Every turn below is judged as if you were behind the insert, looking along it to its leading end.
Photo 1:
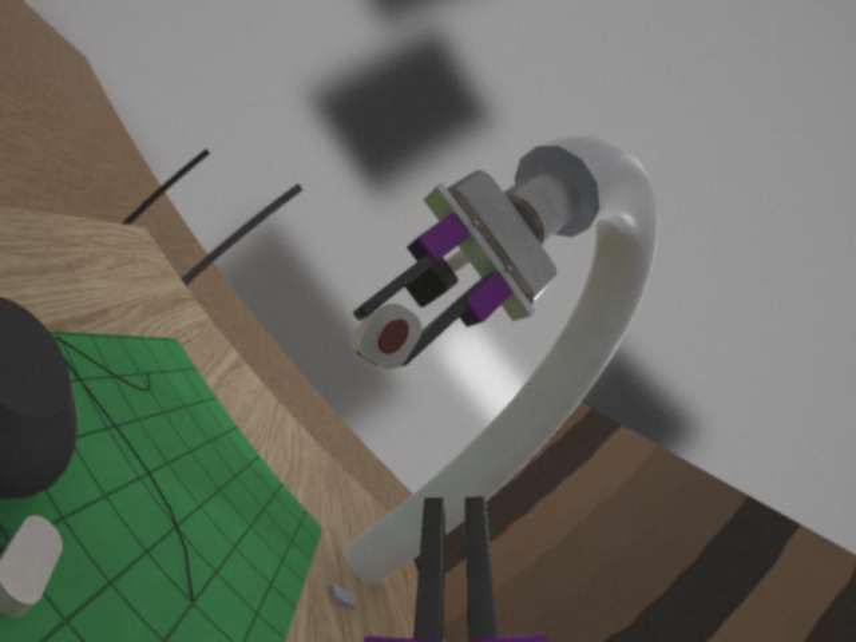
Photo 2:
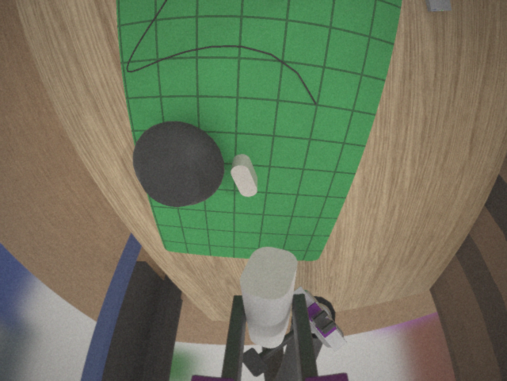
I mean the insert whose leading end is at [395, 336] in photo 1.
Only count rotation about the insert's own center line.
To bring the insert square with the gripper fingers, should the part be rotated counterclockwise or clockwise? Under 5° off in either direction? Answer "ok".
counterclockwise

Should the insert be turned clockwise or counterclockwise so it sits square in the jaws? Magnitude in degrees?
19° counterclockwise
